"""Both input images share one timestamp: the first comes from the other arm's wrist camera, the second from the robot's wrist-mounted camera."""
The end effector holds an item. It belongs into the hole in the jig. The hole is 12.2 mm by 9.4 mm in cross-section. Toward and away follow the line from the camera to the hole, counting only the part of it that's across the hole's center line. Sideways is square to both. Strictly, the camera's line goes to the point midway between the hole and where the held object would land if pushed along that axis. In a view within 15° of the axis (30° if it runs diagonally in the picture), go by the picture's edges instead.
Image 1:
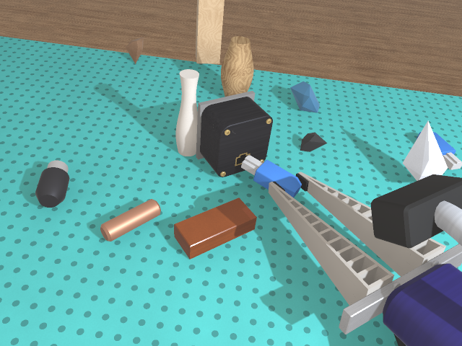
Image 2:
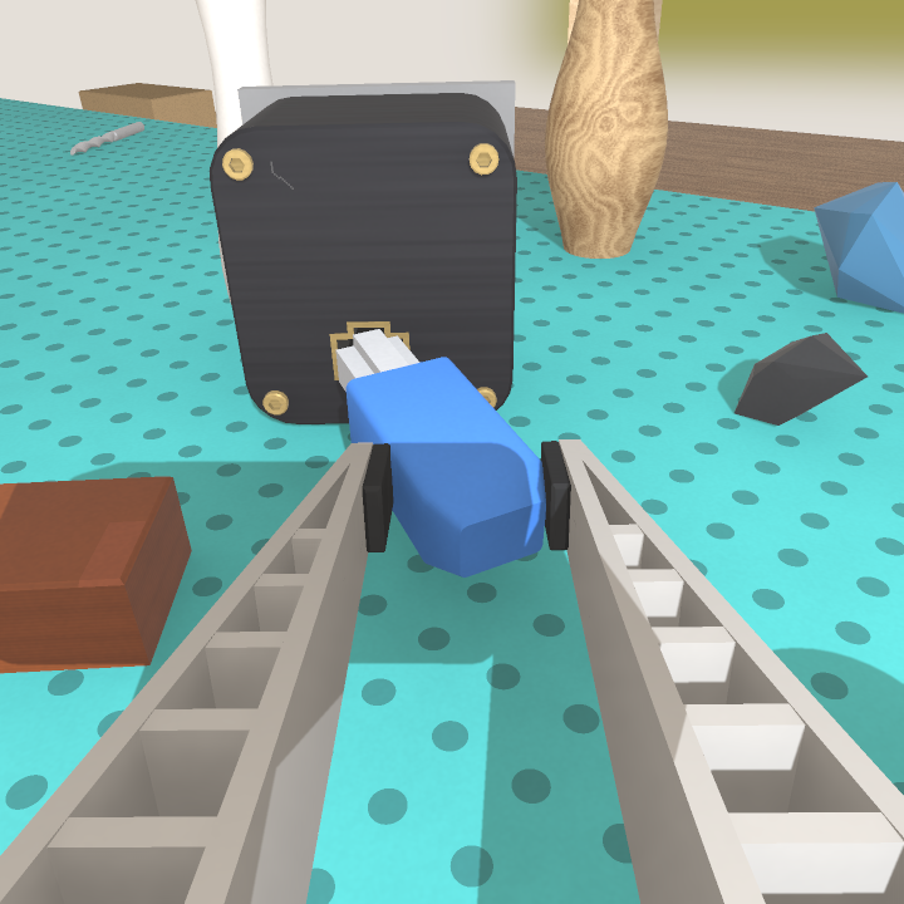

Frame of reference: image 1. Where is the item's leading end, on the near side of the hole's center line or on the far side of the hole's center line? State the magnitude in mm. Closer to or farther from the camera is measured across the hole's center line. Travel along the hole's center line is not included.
1.4 mm to the near side
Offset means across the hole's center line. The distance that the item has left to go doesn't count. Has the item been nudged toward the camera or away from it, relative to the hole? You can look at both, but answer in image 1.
Toward it
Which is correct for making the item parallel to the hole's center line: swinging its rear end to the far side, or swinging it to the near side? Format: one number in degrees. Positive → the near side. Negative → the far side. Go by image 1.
+21
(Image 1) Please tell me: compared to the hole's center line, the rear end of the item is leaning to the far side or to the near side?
far side
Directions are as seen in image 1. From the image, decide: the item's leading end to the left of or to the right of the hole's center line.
right
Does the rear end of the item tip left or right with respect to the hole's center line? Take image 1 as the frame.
right
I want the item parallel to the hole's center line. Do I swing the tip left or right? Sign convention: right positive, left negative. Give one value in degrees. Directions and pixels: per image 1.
+17
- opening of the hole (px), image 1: (242,159)
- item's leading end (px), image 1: (245,161)
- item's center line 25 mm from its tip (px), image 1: (269,175)
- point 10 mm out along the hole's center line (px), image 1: (248,166)
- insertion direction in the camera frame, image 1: [-0.50, -0.60, 0.63]
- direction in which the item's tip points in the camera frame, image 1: [-0.81, -0.50, 0.31]
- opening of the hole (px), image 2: (371,356)
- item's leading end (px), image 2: (367,358)
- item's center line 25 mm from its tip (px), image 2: (423,433)
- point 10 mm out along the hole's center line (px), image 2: (365,381)
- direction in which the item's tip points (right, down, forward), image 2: [-0.43, -0.56, 0.71]
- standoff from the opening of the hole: 4.1 mm
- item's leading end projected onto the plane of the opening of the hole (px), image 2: (370,348)
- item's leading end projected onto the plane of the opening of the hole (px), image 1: (242,158)
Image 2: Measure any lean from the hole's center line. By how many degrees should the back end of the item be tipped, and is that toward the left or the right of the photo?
26°, toward the left.
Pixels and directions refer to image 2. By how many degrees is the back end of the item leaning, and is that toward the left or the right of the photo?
26°, toward the right.
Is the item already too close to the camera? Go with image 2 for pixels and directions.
Yes
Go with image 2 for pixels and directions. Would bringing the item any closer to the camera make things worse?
Yes
